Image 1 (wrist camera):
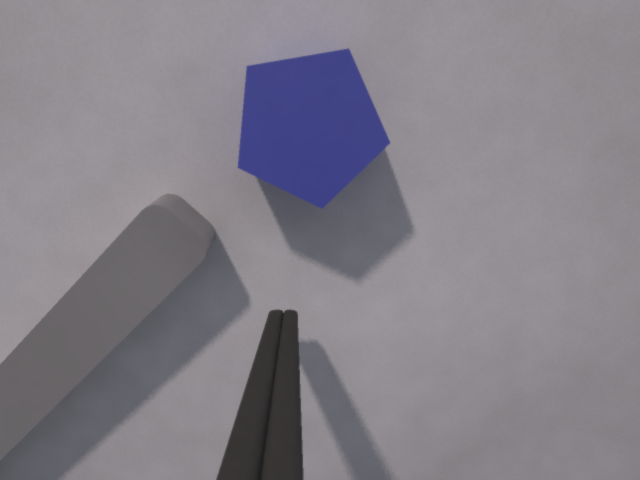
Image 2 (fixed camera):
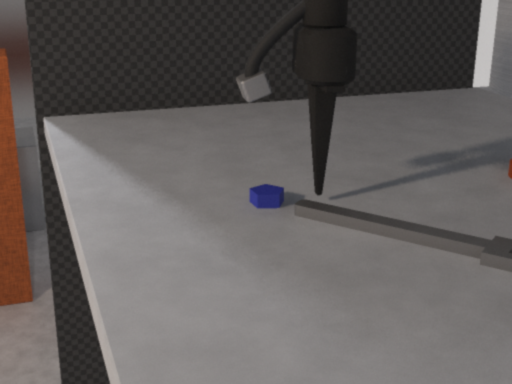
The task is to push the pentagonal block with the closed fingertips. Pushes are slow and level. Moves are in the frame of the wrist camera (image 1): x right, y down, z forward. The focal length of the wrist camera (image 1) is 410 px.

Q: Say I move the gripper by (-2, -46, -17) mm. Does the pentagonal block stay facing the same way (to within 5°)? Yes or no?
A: No

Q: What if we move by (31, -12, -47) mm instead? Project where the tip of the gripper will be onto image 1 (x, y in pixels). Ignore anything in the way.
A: (424, 301)
